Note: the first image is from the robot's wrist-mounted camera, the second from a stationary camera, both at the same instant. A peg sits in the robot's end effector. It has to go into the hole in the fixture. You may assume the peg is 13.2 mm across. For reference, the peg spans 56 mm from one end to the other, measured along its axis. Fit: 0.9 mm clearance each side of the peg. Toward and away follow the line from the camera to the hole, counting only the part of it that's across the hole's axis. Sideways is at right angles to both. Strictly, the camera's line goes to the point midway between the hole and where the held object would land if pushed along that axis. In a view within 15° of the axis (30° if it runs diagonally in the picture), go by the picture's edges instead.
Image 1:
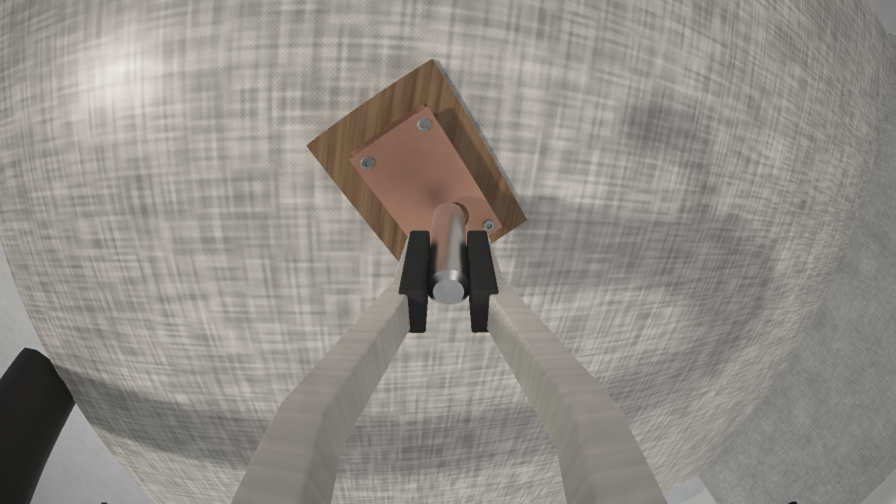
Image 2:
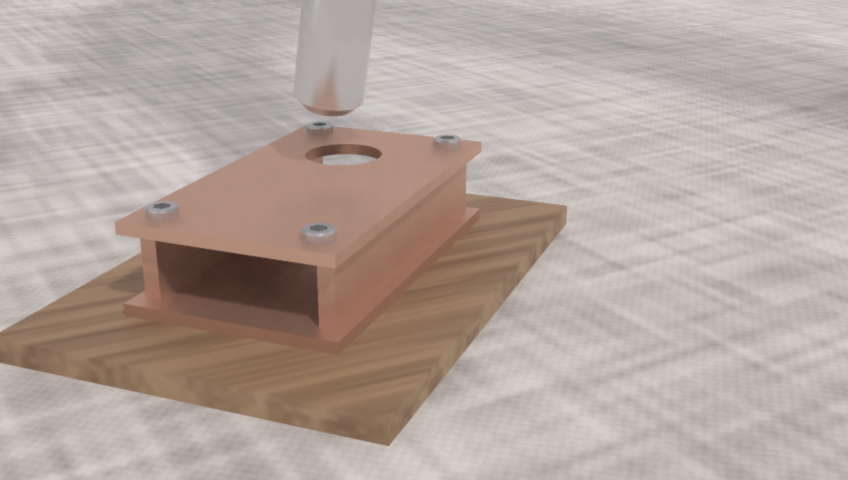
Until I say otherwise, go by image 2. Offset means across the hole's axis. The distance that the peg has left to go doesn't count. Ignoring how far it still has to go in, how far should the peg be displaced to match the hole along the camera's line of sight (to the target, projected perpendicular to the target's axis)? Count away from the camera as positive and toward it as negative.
+7 mm
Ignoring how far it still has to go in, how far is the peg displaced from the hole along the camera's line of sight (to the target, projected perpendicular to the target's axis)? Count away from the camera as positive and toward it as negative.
-7 mm
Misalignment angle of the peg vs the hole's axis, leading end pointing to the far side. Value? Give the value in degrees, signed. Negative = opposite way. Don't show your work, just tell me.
9
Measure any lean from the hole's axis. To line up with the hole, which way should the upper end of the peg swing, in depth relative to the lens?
Away from the lens
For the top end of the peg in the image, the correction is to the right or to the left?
left
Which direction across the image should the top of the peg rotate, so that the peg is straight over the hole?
Left
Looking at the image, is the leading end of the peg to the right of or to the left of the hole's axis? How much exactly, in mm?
Left, 3 mm
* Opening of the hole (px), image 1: [453, 217]
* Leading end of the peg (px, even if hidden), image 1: [448, 215]
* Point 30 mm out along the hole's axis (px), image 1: [469, 246]
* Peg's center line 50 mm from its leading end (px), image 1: [448, 280]
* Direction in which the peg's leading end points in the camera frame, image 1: [0.00, -0.49, 0.87]
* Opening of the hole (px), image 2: [343, 154]
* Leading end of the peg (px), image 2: [327, 106]
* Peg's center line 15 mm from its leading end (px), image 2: [335, 29]
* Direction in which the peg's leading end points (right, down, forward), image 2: [-0.15, 0.86, 0.48]
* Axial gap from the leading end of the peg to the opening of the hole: 11 mm
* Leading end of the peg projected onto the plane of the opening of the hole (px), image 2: [329, 165]
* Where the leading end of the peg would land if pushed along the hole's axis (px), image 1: [443, 205]
